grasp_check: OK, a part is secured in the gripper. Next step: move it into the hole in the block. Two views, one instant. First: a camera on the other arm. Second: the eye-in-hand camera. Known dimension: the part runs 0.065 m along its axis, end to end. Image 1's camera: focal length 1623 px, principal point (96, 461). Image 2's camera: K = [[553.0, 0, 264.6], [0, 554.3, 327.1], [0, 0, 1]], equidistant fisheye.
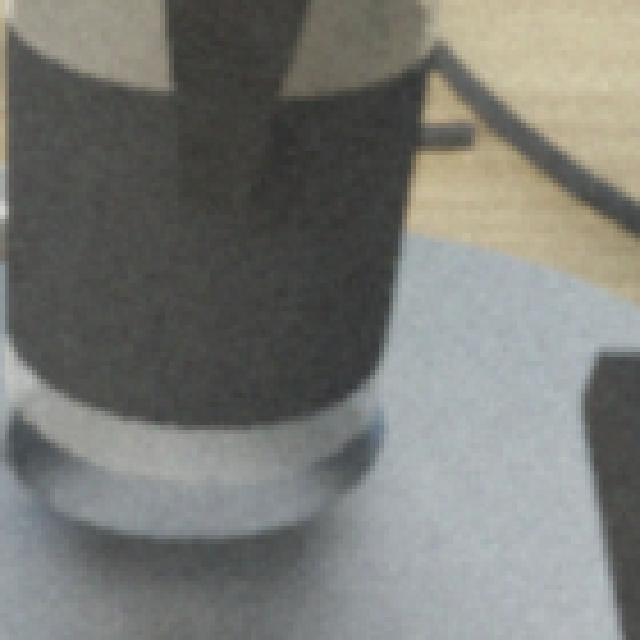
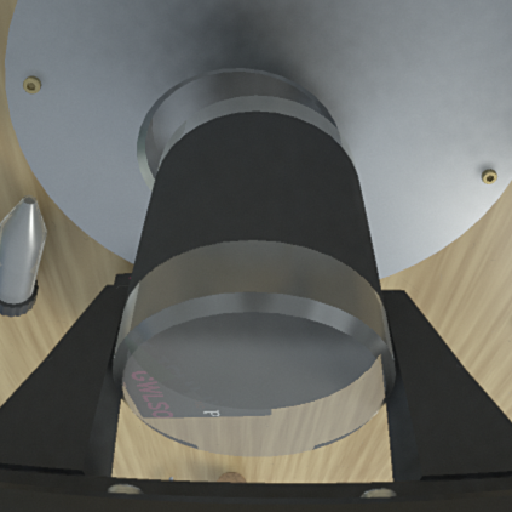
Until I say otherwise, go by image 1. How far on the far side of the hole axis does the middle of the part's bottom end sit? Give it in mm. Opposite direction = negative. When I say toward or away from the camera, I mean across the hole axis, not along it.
-5.1
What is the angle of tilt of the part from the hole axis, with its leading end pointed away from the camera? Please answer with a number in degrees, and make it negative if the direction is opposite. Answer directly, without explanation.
0
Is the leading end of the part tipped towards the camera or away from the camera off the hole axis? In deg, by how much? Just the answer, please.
0 degrees
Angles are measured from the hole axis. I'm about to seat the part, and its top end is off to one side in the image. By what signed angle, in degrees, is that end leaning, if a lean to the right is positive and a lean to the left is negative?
3°
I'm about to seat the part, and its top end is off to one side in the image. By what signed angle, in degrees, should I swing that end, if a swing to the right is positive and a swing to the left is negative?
-3°
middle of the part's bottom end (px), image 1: (189, 383)
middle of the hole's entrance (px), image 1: (187, 417)
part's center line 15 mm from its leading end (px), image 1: (197, 287)
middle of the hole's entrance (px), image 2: (239, 159)
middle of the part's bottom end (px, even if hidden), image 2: (257, 179)
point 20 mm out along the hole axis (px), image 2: (235, 208)
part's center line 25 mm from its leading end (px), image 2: (256, 244)
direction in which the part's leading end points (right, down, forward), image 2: [0.00, -0.77, 0.64]
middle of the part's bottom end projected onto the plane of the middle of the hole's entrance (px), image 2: (258, 159)
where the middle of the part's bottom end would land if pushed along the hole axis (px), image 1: (188, 438)
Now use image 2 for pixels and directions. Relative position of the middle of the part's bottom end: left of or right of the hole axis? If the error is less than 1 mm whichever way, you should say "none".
right
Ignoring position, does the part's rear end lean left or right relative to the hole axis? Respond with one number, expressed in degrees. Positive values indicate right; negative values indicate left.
0
